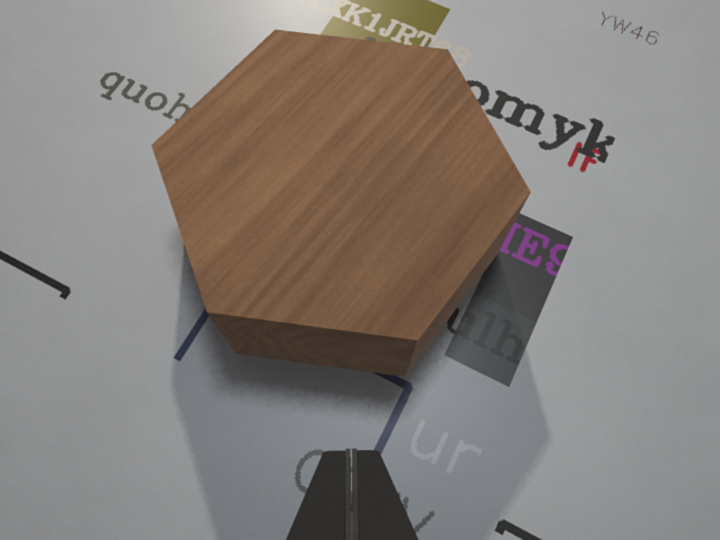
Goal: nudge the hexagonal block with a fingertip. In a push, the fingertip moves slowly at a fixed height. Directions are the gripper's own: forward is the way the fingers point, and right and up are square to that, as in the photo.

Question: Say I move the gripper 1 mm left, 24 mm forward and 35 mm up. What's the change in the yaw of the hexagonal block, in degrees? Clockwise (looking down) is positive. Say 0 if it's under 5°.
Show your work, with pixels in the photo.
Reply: The push goes from (351, 459) to (345, 256).
In the photo, it goes mostly up.
The center of mass is at (340, 203). Projected to the push's height, it's at (339, 186).
The push's line passes through the center of mass.
Pushing up, through the center of mass, slides it with almost no turn.
Answer: 0
